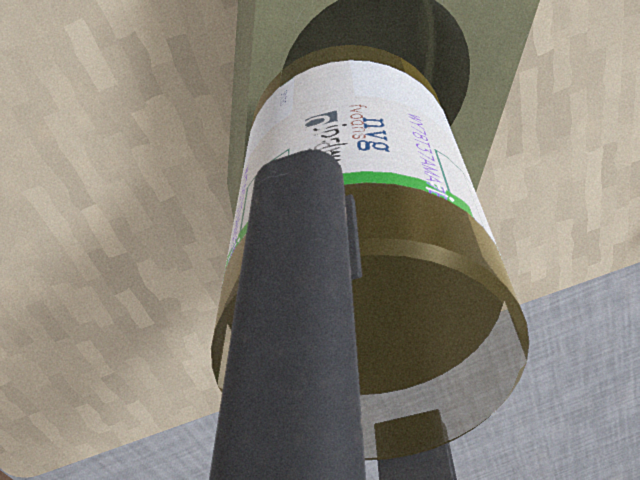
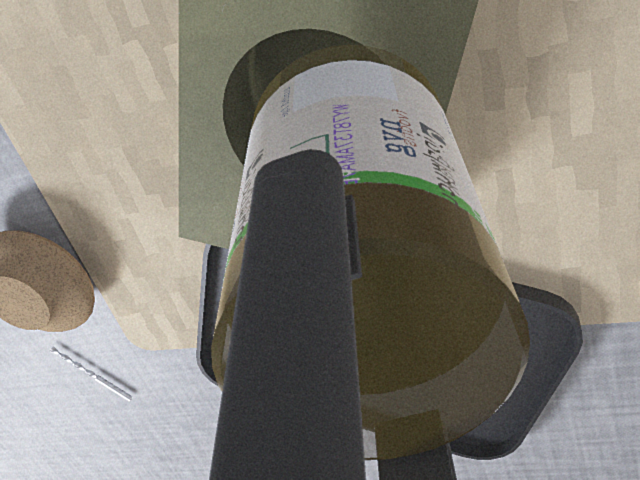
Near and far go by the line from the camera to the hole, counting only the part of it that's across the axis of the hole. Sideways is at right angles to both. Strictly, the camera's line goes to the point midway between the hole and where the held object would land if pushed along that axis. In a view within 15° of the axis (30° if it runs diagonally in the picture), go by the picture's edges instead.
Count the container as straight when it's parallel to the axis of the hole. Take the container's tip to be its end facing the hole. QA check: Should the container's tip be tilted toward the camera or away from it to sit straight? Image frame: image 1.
The tip should be tilted 6° toward the camera.
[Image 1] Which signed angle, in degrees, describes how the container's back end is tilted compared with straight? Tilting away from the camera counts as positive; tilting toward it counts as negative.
-6°
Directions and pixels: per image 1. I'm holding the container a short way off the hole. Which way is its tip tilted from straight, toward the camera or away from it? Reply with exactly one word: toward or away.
away
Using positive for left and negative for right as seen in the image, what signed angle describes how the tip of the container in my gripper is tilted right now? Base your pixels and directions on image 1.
-10°
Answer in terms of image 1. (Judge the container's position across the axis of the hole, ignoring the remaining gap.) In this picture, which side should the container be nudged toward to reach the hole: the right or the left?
It should be nudged toward the right.
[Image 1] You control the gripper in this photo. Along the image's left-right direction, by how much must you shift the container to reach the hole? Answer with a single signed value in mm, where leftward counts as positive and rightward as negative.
-17 mm
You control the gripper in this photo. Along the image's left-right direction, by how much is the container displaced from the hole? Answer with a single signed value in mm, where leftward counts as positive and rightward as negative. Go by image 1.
+17 mm
